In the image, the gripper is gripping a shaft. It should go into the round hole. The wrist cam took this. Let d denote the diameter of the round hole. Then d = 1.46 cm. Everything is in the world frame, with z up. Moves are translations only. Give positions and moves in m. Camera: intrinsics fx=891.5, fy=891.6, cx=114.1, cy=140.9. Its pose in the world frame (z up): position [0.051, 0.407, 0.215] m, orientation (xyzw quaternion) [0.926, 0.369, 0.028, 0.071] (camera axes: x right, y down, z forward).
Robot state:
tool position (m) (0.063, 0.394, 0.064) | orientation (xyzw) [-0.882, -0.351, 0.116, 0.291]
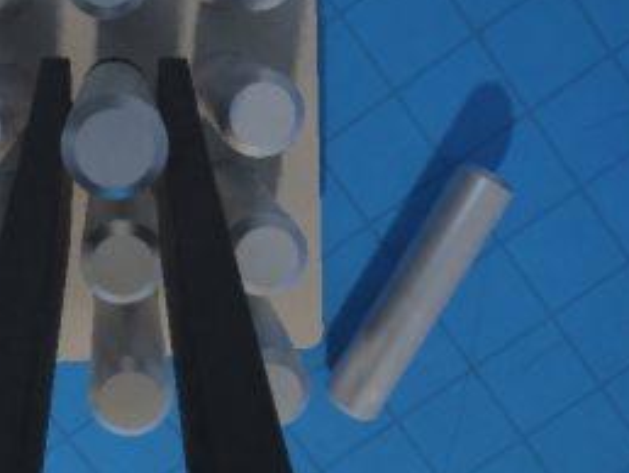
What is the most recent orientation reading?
[-0.882, -0.351, 0.116, 0.291]
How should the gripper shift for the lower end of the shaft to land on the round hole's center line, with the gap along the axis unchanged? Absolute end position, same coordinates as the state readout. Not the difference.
(0.063, 0.394, 0.064)
